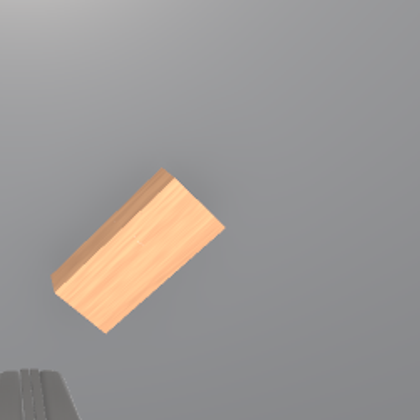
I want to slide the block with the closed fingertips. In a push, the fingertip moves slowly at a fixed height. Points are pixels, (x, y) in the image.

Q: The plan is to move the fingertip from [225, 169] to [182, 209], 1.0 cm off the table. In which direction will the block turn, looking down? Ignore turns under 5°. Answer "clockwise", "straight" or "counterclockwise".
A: straight
